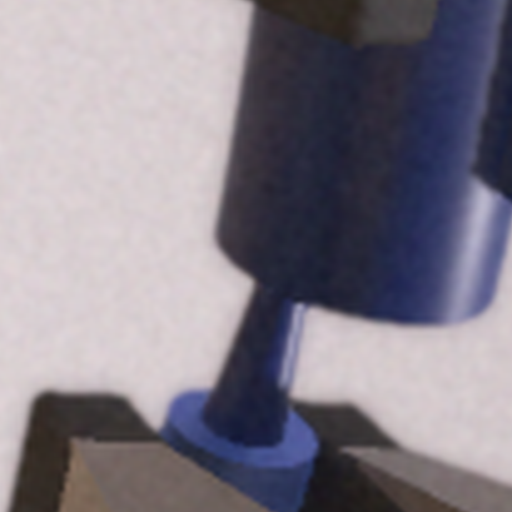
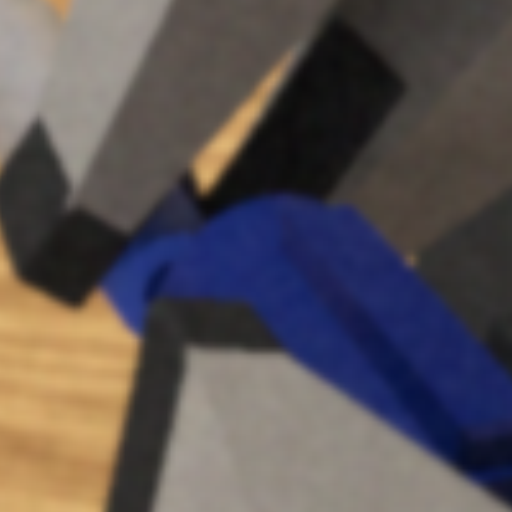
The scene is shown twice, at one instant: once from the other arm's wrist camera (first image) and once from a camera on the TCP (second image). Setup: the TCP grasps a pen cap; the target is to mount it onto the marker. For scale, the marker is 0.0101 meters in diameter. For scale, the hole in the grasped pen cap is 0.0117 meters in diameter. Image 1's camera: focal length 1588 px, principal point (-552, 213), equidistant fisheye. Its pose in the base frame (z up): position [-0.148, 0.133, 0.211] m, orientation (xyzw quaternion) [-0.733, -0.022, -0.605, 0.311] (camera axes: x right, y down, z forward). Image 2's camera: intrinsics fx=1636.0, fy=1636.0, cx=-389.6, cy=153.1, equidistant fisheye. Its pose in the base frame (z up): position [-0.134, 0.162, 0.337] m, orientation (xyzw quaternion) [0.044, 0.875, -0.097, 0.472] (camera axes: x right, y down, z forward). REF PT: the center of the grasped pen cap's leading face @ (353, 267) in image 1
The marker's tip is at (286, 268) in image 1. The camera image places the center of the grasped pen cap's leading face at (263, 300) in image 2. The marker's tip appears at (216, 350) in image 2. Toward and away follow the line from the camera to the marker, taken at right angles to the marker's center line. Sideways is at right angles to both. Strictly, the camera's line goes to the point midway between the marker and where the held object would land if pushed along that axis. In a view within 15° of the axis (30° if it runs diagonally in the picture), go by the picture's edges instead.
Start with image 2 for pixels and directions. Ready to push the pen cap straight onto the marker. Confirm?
Not yet. Swing the pen cap's tail end 2.7 degrees towards the camera, pivoting on its leading end. Shift the pen cap 4.6 mm left and 2.6 mm away from the camera. Then slide it straight on.
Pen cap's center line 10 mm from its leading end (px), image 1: (392, 76)
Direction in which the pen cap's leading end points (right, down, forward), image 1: [-0.02, 0.93, 0.36]
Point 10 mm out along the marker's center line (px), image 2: (264, 422)
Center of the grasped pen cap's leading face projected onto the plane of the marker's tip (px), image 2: (251, 284)
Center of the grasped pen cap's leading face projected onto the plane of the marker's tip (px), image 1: (341, 311)
